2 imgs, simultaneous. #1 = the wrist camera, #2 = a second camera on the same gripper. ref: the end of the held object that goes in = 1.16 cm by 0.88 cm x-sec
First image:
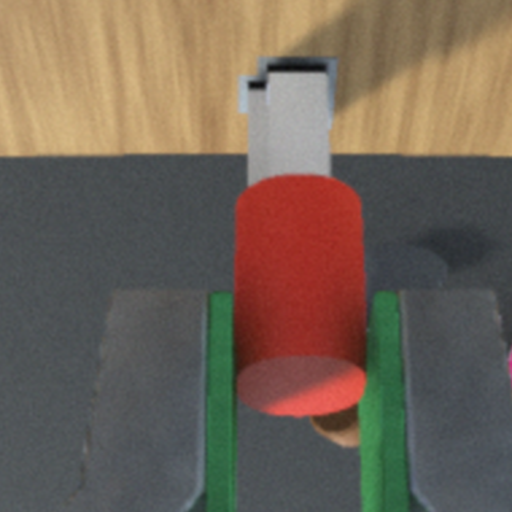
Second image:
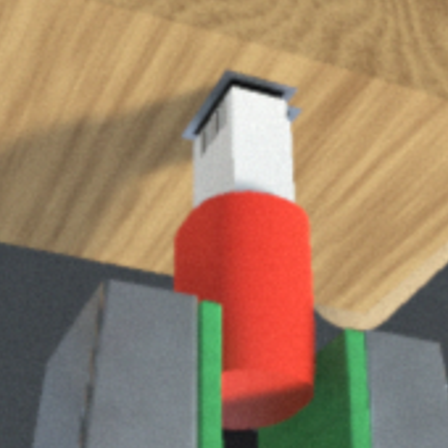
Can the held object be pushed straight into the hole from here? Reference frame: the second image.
Yes. It's lined up and straight, so guide it straight in.
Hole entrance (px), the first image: [295, 94]
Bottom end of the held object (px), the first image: [295, 102]
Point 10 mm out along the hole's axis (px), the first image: [297, 165]
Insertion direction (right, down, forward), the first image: [0.00, -0.90, 0.44]
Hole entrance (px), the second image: [237, 113]
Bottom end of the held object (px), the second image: [238, 120]
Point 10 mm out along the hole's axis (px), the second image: [239, 182]
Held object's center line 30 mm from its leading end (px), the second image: [243, 350]
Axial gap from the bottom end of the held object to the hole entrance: 1.1 mm
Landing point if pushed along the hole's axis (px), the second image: [238, 113]
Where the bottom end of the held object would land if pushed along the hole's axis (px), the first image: [295, 94]
